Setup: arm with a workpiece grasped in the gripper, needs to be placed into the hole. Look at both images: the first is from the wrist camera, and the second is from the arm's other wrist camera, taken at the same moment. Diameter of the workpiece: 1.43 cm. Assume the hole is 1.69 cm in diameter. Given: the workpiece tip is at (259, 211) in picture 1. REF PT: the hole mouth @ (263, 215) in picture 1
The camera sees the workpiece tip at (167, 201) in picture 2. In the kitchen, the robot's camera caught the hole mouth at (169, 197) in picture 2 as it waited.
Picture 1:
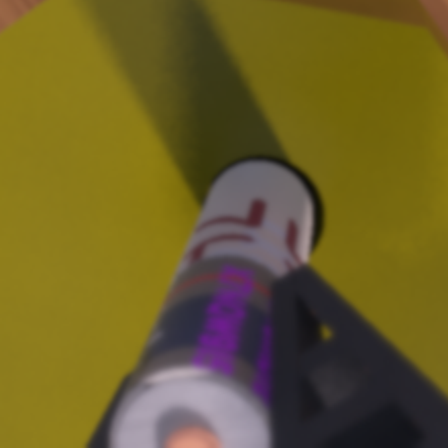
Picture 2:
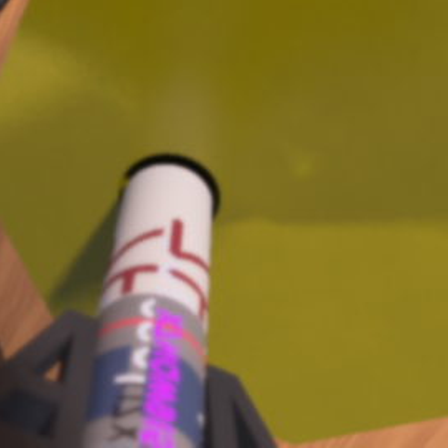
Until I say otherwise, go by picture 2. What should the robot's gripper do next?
It's lined up and straight, so slide it straight in.
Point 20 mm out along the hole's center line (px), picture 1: (245, 283)
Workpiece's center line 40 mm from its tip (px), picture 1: (213, 382)
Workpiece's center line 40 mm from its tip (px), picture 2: (139, 410)
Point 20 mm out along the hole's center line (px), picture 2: (157, 282)
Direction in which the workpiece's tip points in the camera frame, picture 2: [0.08, -0.40, 0.91]
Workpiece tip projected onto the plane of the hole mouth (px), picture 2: (167, 200)
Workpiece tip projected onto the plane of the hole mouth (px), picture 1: (259, 210)
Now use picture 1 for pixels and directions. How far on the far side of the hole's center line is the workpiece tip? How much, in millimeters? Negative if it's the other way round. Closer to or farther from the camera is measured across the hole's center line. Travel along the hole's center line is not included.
-0.5
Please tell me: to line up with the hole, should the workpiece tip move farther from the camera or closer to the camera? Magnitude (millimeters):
Farther, 0.5 mm
